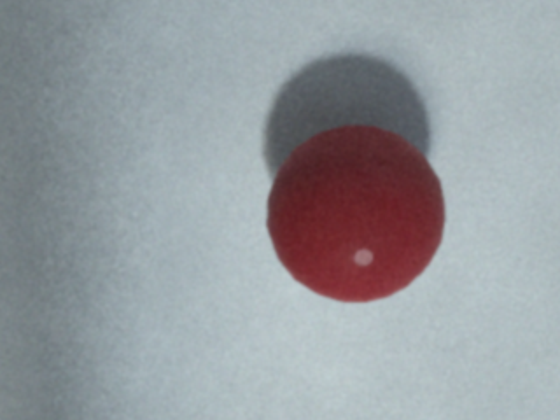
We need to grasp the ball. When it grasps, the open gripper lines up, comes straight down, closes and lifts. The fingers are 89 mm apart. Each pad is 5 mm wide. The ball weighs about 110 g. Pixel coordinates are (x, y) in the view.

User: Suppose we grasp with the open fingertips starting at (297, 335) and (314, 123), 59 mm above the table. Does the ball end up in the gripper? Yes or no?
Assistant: No
